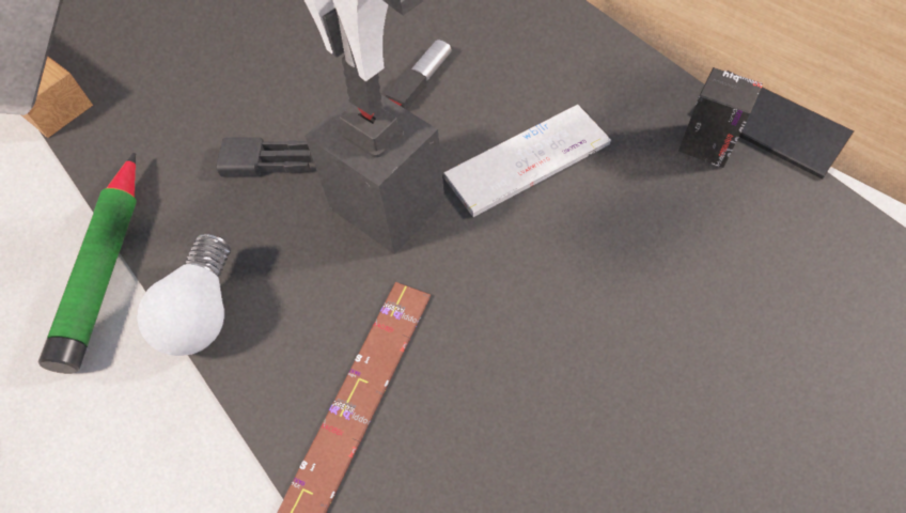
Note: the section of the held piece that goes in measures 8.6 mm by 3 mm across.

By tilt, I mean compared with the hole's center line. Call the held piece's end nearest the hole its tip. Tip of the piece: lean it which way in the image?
Right
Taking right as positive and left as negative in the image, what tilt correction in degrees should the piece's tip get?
3°
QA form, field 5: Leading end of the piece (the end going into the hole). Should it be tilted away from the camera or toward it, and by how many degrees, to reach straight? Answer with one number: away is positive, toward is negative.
4°
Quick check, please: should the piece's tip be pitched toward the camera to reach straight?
No
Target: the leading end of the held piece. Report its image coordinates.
(367, 116)
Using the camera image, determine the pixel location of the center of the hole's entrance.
(367, 116)
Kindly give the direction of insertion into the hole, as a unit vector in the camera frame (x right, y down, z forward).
[0.03, 0.51, 0.86]
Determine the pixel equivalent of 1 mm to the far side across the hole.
1.8
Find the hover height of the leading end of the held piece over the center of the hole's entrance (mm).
0.2
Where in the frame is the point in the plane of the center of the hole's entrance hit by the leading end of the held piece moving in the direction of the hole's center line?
(367, 116)
